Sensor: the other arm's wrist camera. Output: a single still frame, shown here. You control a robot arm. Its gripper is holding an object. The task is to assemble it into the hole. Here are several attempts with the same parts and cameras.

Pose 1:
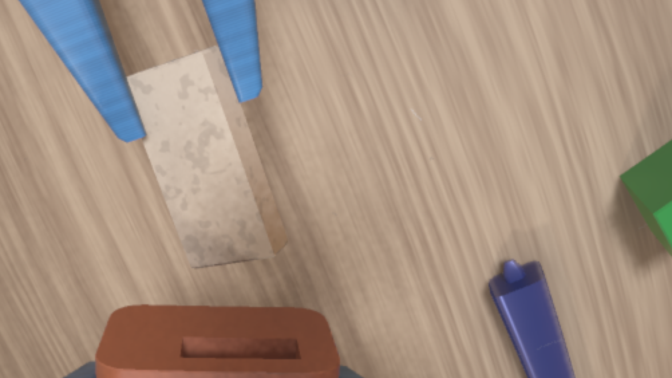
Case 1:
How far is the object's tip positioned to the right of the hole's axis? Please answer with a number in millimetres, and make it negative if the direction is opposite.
-0.5

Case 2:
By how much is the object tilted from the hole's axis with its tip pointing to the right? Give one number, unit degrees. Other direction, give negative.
+21

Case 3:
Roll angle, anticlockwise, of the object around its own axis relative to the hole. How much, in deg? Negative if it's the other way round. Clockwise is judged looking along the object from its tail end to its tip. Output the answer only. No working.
-30

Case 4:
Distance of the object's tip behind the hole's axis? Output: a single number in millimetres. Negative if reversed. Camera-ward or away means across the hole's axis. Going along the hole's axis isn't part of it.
+8.5

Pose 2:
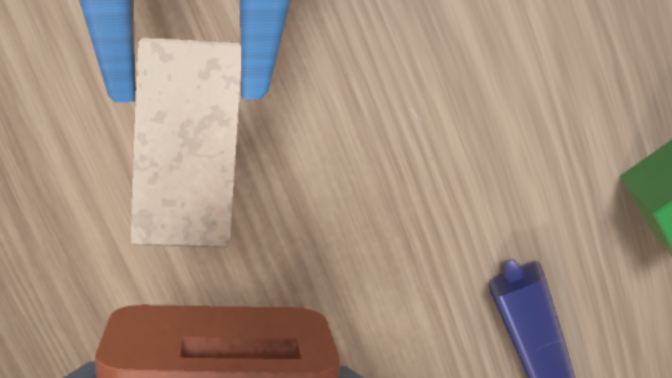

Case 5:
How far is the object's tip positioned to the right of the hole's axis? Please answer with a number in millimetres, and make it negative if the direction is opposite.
-11.9

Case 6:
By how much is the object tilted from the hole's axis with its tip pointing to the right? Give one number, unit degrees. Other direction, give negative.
-2

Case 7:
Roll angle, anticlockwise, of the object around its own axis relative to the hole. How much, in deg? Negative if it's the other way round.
+7

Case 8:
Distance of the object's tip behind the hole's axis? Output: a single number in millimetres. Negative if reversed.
+12.7

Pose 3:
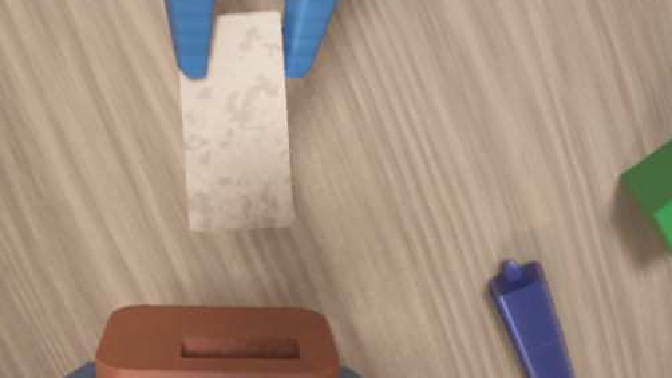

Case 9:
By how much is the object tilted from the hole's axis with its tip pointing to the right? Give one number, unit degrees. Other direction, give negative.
+5

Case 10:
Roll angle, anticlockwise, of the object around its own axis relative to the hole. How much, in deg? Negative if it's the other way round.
-7

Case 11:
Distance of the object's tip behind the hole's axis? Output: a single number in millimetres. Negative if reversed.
+5.3

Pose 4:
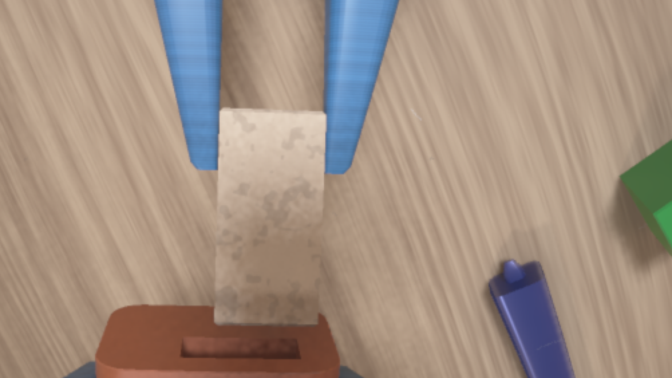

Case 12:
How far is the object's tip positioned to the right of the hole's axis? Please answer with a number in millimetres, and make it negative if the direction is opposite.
+4.4

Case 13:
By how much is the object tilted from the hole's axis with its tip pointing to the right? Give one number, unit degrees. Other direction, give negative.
0

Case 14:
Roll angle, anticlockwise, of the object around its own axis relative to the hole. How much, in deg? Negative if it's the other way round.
0

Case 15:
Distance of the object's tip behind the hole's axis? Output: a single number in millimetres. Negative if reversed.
+1.7

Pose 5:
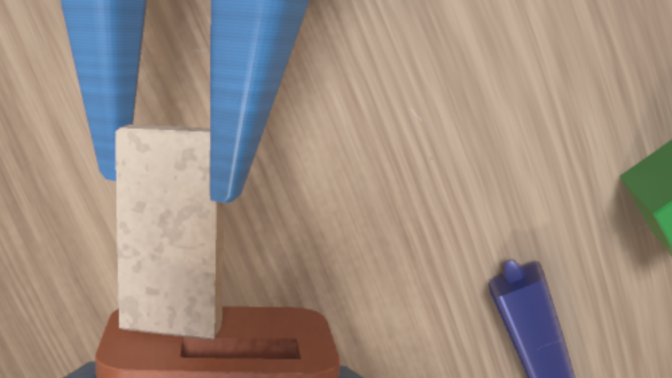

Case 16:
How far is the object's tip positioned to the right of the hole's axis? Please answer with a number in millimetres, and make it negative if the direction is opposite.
-13.2

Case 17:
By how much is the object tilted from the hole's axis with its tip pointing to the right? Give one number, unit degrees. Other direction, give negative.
0

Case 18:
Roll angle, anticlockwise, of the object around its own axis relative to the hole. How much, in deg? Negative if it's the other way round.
-13

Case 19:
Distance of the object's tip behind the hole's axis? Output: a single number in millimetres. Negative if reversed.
+7.0

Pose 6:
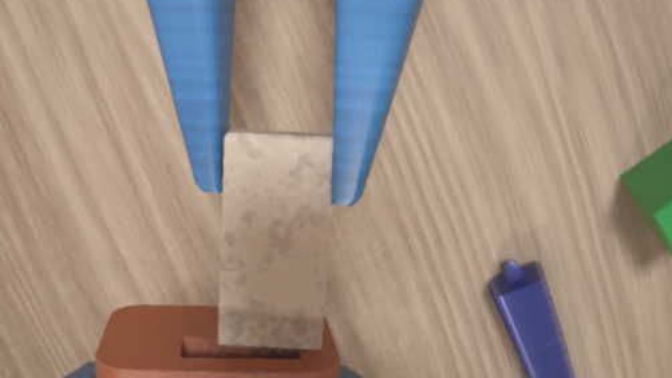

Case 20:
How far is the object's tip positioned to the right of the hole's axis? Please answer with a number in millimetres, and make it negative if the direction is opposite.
+5.4

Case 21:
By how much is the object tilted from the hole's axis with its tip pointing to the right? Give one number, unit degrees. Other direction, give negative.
-1

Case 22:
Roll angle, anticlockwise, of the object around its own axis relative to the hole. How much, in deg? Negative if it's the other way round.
-4

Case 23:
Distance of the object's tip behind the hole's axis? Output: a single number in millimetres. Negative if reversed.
+0.4

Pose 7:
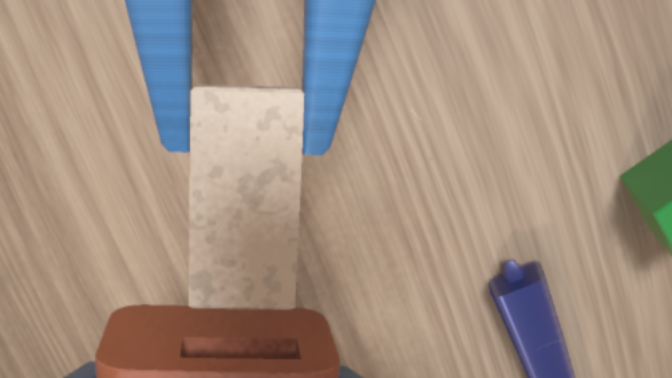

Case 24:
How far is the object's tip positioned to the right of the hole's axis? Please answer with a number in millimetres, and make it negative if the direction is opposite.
0.0

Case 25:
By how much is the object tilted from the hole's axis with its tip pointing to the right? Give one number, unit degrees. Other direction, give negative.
0

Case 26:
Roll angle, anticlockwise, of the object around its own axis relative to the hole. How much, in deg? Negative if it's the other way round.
0

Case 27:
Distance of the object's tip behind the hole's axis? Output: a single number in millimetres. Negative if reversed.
0.0

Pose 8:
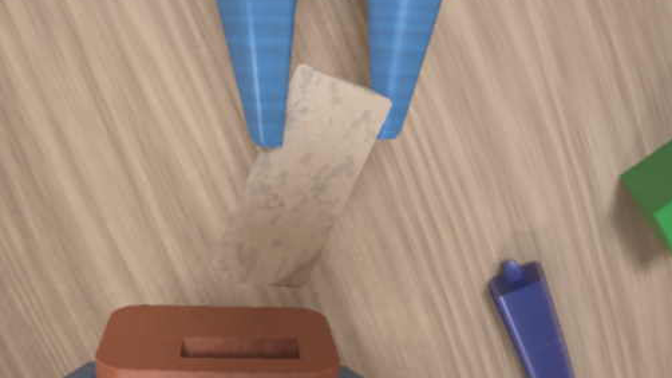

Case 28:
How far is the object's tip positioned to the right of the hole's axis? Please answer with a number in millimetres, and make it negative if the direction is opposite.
+2.8

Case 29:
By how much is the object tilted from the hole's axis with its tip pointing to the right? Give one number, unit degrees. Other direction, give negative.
-22

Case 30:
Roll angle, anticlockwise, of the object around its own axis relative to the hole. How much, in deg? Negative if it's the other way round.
+36

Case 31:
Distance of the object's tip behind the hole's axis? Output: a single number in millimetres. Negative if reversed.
+2.7
